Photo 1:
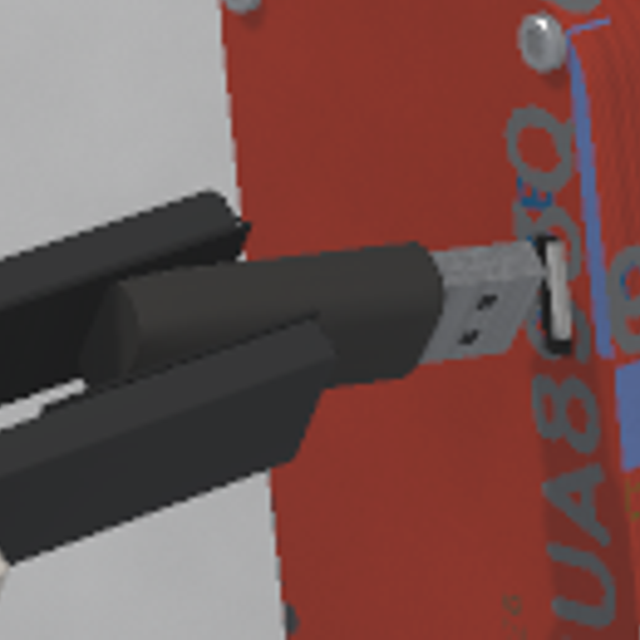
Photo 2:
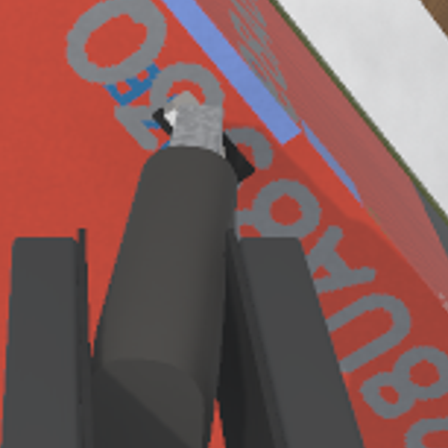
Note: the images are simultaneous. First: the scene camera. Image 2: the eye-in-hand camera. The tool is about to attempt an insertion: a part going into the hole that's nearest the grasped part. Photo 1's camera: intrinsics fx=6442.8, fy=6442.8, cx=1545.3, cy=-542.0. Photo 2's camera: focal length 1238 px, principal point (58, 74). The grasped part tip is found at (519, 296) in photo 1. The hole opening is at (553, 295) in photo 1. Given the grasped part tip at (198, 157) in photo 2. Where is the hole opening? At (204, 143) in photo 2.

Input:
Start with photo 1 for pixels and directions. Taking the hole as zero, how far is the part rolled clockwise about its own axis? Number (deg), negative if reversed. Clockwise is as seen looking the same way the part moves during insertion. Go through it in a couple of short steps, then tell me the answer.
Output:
Across its leading end, its midline runs from (510, 279) to (528, 313)
Matched to the hole, that would run from (507, 292) to (531, 300)
So it's rolled about 39° clockwise
=> 39
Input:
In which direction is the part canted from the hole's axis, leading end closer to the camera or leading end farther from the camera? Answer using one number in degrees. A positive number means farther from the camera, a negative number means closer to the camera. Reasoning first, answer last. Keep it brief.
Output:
If it were straight, the part would be seen about 56° from end-on
It's seen about 60° from end-on
Its rear end leans 60 - 56 = 4° farther from the camera, so its leading end points closer to the camera
=> -4
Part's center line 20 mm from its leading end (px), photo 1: (339, 318)
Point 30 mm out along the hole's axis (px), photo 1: (303, 373)
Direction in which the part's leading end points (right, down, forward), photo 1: [0.77, -0.03, 0.64]
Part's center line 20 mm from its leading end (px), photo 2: (178, 258)
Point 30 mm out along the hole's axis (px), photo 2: (234, 311)
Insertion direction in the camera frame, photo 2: [0.03, -0.41, 0.91]
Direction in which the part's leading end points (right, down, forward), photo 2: [0.19, -0.38, 0.90]
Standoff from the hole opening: 3.7 mm
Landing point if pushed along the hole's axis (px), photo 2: (195, 140)
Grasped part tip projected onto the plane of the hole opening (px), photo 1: (549, 286)
